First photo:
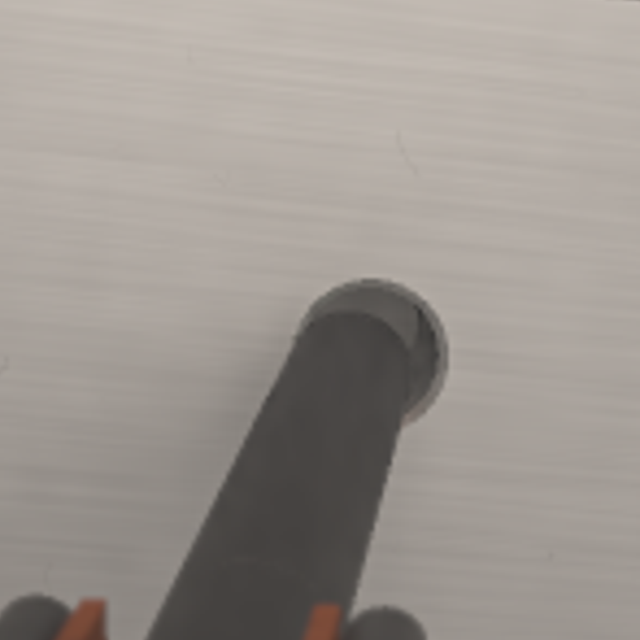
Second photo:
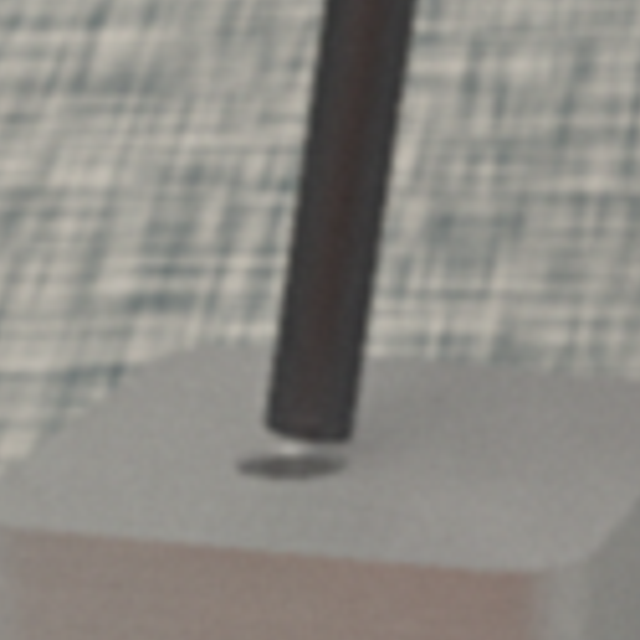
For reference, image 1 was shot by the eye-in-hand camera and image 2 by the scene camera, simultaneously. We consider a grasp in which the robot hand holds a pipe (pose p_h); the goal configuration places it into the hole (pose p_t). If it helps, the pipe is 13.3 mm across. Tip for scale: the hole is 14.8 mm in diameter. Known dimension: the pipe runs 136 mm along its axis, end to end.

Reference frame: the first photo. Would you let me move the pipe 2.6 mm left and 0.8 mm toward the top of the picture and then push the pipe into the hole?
Not yet. That move goes the wrong way. Tilt the pipe's back end 8° right, pivoting on its leading end. Move the pipe 2.6 mm right and 0.8 mm toward the top of the picture. Then push it straight in.
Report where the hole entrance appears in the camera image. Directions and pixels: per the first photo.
(370, 357)
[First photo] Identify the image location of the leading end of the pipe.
(350, 373)
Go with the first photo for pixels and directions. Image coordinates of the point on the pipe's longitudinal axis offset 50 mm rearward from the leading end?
(308, 483)
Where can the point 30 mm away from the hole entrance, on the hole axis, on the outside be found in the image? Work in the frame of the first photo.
(393, 407)
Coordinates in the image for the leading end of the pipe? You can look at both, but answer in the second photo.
(308, 429)
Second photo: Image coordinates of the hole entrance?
(289, 462)
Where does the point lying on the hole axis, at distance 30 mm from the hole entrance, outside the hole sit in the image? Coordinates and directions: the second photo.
(288, 262)
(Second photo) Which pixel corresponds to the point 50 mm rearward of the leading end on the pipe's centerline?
(356, 96)
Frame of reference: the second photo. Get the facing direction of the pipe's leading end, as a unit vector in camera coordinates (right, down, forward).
[-0.19, 0.94, 0.27]
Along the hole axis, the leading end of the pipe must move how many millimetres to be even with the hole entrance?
4.9 mm
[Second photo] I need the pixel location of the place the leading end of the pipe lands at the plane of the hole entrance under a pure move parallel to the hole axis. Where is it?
(308, 462)
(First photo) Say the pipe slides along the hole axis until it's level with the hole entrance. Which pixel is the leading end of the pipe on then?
(347, 365)
